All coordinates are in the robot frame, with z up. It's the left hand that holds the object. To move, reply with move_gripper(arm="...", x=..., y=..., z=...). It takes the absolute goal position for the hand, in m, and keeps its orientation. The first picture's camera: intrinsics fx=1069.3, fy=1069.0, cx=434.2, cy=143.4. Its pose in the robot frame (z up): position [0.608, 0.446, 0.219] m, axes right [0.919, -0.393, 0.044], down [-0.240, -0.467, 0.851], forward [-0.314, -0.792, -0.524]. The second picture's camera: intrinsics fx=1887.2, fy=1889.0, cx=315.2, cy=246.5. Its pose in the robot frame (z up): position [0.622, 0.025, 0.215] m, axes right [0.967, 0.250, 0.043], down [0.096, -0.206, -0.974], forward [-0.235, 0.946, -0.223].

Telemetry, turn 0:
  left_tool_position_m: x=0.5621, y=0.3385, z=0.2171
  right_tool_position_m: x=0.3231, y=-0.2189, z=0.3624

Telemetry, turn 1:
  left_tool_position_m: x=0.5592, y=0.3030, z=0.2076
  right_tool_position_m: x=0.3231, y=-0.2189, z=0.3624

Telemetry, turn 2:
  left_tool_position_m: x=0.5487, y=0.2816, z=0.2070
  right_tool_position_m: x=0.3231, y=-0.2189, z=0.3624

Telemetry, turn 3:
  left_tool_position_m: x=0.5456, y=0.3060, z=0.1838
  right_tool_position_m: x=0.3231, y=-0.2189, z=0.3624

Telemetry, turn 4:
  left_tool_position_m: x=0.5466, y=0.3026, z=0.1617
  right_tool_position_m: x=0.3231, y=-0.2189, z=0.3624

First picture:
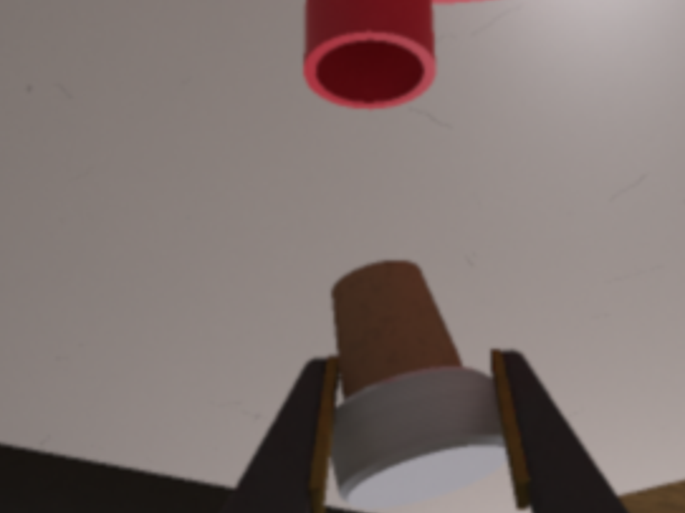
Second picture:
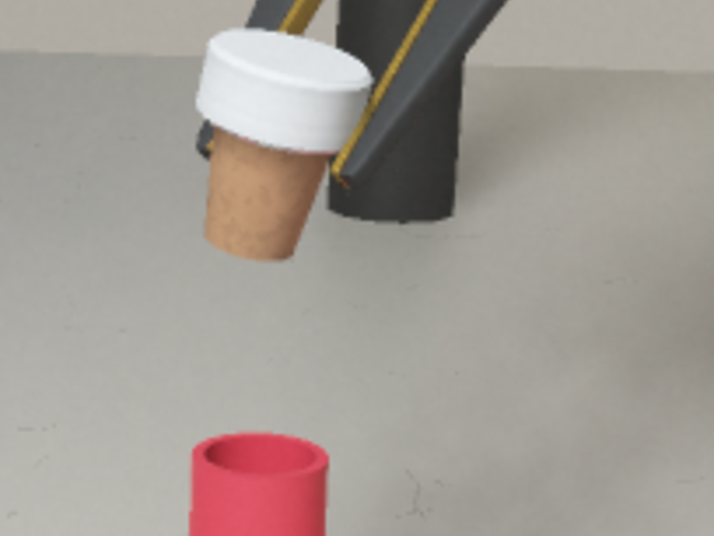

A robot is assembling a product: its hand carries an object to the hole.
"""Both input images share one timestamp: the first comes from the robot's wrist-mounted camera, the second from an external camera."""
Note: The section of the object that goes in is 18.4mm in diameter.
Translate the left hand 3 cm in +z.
move_gripper(arm="left", x=0.5466, y=0.3026, z=0.1917)
